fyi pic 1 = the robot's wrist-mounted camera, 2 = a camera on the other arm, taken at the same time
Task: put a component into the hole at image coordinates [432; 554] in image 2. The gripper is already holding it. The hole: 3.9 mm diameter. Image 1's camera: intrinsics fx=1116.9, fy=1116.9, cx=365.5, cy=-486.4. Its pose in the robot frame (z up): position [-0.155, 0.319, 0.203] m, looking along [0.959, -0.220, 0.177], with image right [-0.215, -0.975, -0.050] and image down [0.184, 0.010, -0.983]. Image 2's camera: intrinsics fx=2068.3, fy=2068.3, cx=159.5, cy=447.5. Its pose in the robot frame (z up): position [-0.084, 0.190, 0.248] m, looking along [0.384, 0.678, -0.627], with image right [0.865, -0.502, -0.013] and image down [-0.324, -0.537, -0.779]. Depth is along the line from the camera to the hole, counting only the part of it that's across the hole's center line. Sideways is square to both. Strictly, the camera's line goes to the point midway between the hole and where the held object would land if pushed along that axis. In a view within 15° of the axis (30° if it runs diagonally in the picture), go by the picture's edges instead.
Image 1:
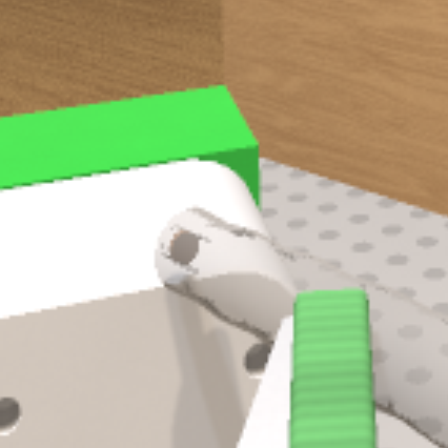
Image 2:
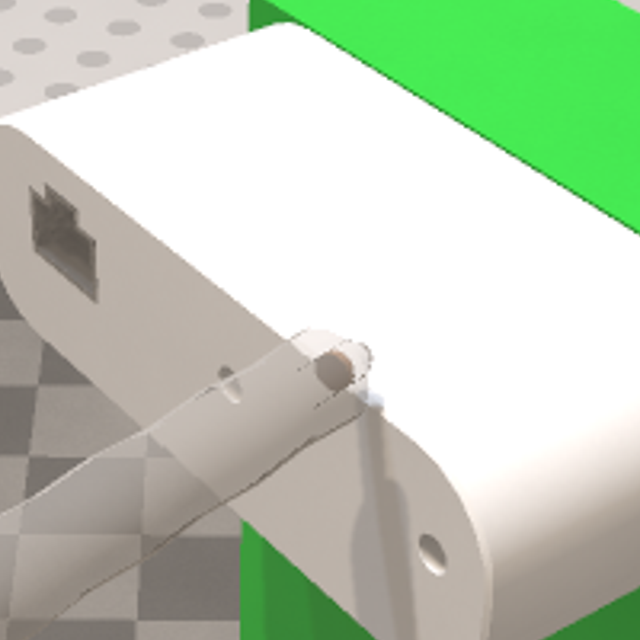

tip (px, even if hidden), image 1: (171, 241)
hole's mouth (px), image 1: (259, 360)
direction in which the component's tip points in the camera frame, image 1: [-0.54, 0.31, 0.78]
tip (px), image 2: (359, 355)
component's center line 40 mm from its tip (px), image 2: (71, 538)
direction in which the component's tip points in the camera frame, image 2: [0.62, -0.38, 0.68]
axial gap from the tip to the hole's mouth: 0.0006 m
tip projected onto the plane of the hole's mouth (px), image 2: (364, 352)
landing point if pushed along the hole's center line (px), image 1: (170, 239)
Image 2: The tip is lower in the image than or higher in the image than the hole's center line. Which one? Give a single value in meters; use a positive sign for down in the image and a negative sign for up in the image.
-0.0192
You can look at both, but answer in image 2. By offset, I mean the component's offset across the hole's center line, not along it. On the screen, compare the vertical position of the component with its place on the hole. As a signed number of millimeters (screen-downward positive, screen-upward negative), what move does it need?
+19.2 mm
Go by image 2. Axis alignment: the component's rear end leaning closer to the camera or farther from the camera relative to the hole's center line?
closer
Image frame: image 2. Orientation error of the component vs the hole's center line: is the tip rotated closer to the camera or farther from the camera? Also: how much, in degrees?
farther, 17°
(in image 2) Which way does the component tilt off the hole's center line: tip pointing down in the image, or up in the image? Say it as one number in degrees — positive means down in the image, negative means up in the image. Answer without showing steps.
-7
